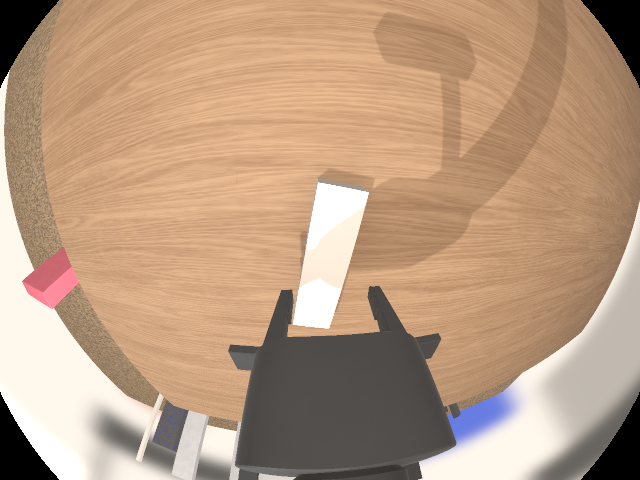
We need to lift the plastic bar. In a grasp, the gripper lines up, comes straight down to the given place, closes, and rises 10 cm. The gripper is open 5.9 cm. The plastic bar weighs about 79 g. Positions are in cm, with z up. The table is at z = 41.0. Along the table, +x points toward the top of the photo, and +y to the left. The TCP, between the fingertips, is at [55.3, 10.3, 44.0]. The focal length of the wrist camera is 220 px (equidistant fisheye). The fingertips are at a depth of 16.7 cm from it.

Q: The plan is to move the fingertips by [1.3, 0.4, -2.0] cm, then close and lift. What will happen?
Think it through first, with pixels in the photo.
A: Open fingertips: [289, 267] and [360, 264]
Their height above the table: 1.1 cm
Way in: clear.
The fingers overlap it by 0.8 cm from their tips.
Width at the pads: 3.7 cm
Once gripped, the pads press on it about 10° from head-on.
Weight: about 79 g
Center of mass: [324, 264], 0.1 cm horizontally from the middle of where it's gripped
The pads can hold that.
Answer: It's held firmly, and lifts cleanly.

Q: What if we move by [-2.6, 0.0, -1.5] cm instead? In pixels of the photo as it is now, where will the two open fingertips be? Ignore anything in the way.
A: [296, 306] and [361, 303]

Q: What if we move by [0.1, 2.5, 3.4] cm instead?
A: [252, 325] and [341, 324]
